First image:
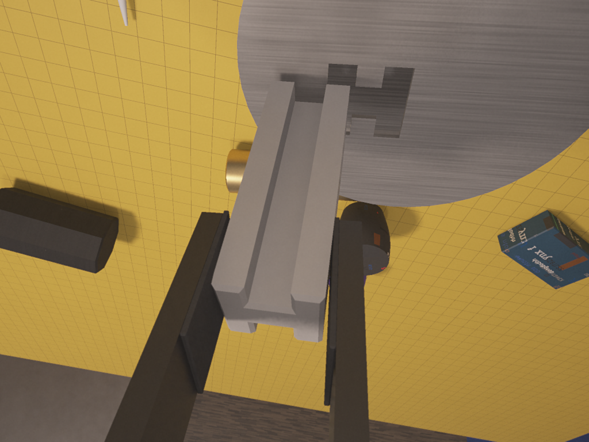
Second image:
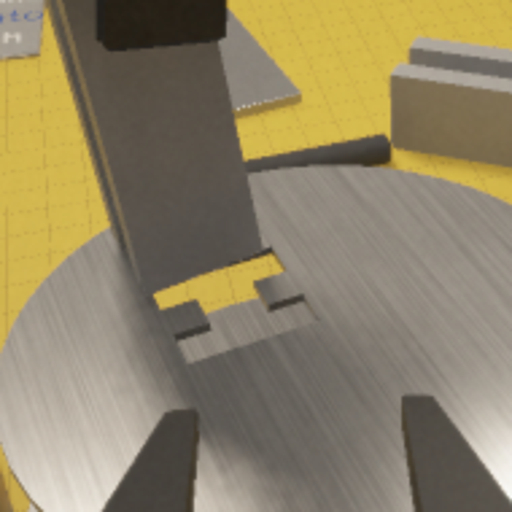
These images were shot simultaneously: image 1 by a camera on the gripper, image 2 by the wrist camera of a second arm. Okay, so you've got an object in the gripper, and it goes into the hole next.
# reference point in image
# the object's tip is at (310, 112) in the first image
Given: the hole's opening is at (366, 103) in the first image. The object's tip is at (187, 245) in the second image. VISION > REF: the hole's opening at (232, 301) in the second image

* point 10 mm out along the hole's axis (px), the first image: (366, 119)
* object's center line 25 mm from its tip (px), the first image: (301, 160)
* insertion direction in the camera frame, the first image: [0.11, -0.74, 0.66]
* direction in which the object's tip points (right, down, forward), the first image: [0.15, -0.80, 0.58]
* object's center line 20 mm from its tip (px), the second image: (169, 174)
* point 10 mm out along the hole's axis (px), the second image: (228, 265)
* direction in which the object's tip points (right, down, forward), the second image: [0.10, 0.86, 0.50]
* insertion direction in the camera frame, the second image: [0.00, 0.87, 0.50]
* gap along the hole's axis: 3.0 mm
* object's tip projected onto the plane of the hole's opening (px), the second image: (188, 256)
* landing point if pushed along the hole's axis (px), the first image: (311, 108)
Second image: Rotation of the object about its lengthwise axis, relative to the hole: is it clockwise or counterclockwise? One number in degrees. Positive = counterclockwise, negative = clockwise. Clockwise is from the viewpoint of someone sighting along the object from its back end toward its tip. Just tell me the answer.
1
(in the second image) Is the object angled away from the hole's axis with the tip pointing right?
yes
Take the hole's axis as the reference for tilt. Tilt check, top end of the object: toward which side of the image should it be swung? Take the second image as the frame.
Right
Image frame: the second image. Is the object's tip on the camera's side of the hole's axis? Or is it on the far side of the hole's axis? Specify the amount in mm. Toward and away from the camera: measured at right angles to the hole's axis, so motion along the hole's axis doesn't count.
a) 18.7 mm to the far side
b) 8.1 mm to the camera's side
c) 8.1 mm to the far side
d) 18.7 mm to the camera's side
a
